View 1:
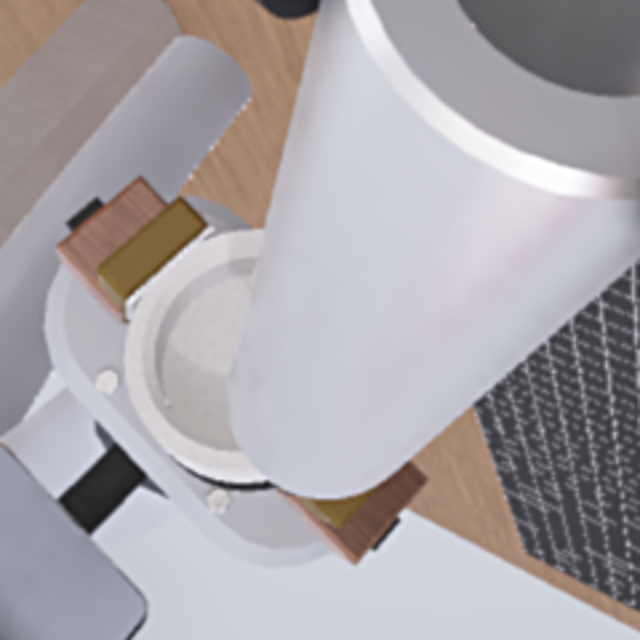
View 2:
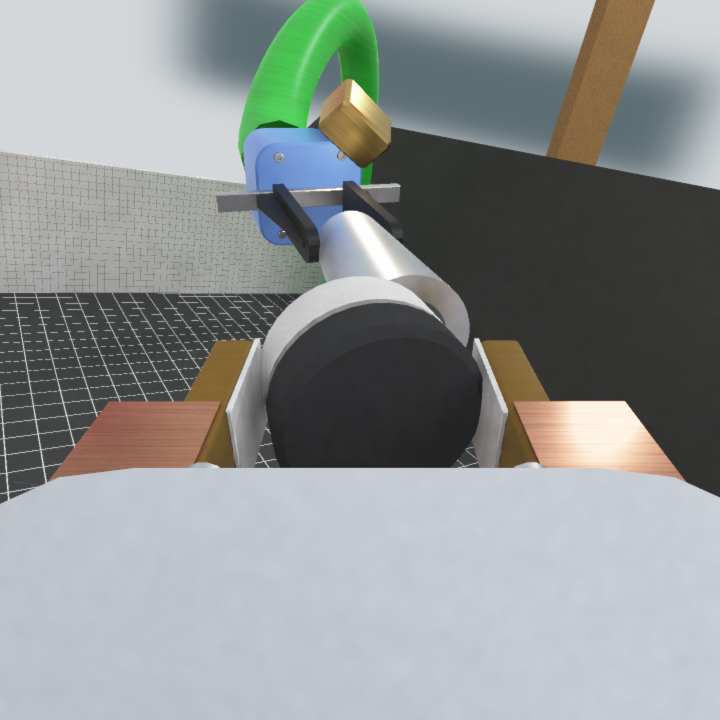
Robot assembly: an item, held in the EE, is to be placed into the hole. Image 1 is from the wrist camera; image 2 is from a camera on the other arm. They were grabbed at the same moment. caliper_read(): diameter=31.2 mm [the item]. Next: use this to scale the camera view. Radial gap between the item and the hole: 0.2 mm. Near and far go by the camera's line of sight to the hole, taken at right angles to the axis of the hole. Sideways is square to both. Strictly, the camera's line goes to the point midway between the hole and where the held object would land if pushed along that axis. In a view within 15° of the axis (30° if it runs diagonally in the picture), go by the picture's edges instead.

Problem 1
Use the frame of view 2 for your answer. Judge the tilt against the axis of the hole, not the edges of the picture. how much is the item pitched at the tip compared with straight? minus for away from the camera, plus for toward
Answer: +9°
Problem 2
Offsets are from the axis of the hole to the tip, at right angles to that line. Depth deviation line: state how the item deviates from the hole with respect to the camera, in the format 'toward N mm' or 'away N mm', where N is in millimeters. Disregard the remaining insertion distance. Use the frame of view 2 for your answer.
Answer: away 10 mm
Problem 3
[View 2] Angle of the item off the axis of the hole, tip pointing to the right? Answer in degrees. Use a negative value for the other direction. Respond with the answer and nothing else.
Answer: -3
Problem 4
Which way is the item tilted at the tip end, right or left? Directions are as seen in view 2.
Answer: Left
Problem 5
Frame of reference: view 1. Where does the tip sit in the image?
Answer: (329, 390)
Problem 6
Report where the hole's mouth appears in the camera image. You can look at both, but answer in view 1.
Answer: (248, 343)
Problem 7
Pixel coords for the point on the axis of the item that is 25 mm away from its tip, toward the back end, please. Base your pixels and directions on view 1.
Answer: (355, 346)
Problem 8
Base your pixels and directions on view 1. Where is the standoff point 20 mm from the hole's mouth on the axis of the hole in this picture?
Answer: (236, 307)
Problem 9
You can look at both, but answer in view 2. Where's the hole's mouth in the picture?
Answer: (353, 364)
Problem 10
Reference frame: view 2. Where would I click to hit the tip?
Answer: (409, 336)
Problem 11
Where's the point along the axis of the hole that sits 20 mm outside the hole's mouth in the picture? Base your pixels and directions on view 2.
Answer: (333, 325)
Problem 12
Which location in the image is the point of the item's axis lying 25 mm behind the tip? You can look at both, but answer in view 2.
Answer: (389, 305)
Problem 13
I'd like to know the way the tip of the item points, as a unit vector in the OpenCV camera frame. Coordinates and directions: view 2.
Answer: [0.16, 0.40, -0.90]
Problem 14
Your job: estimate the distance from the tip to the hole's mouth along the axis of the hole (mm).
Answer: 12
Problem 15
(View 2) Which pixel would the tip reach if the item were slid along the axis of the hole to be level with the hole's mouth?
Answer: (427, 360)
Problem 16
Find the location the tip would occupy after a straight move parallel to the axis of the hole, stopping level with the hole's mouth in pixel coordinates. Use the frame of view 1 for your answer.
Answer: (330, 407)
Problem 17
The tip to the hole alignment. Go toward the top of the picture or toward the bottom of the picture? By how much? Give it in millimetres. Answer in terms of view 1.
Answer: 10 mm up
